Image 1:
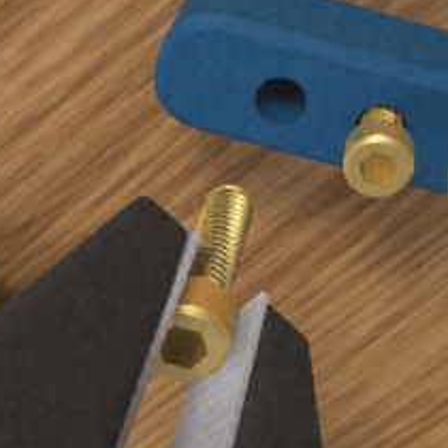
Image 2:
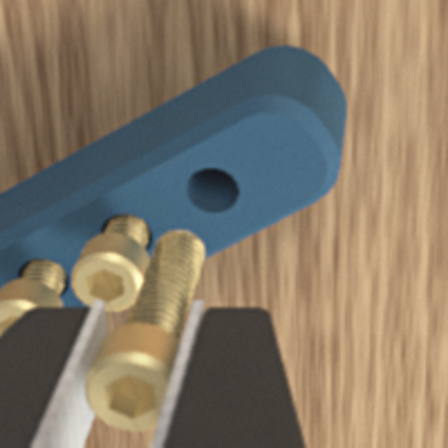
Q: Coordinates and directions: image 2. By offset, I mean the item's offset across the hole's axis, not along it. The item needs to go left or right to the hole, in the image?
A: Right
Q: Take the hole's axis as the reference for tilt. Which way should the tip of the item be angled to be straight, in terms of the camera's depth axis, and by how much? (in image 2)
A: Toward the camera, 2°
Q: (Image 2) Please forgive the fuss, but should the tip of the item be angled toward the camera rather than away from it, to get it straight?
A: Yes
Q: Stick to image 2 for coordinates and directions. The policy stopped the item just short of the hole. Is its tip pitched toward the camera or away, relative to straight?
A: Its tip is pitched away from the camera.
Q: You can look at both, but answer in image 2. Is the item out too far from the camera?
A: No
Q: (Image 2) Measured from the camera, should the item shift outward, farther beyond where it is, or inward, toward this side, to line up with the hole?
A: Outward
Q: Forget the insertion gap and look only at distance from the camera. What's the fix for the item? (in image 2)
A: Move it away from the camera.
